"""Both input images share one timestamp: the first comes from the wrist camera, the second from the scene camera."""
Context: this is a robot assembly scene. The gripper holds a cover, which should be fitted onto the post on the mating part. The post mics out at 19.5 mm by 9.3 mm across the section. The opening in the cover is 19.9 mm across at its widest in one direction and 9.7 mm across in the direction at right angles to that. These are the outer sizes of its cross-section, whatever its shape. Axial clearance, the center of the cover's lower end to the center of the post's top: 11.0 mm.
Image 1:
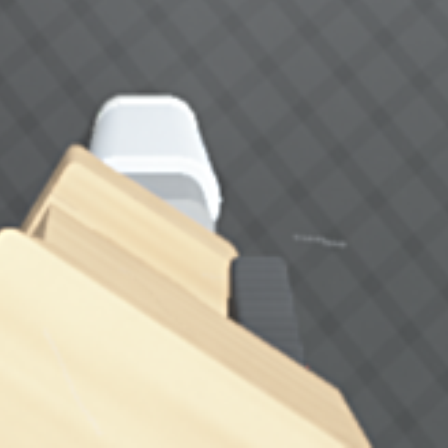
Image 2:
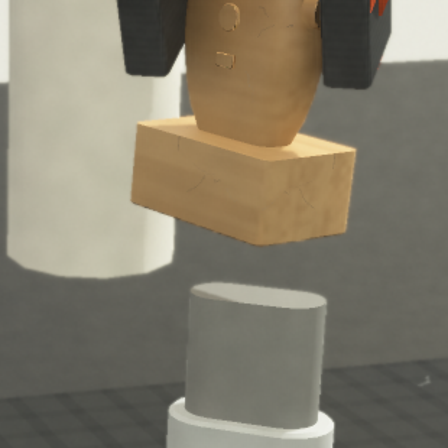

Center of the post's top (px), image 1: (150, 231)
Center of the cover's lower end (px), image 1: (122, 251)
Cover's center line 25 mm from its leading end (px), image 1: (129, 319)
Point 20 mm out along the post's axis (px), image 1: (152, 276)
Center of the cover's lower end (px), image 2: (234, 217)
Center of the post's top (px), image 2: (257, 295)
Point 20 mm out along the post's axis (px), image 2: (265, 158)
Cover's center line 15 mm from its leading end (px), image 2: (246, 113)
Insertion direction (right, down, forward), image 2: [0.01, 0.95, 0.31]
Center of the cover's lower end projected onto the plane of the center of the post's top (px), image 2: (230, 291)
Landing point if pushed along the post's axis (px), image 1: (123, 228)
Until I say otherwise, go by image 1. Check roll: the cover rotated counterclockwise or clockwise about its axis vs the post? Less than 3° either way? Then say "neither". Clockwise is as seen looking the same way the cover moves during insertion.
Clockwise
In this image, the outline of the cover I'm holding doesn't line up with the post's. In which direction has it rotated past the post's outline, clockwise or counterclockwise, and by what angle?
Clockwise, 32°.
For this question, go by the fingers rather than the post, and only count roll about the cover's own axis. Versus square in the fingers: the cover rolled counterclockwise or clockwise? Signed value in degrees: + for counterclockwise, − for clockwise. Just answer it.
-32
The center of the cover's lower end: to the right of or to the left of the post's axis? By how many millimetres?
Left, 4.0 mm
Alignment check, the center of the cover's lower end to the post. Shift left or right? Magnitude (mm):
Right, 4.0 mm
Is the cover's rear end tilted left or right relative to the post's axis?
Right
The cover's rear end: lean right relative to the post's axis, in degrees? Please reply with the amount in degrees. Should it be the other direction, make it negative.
3
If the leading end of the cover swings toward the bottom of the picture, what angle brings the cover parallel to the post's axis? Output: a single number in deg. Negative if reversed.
0
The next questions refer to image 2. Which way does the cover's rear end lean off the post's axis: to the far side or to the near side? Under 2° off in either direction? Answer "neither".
neither
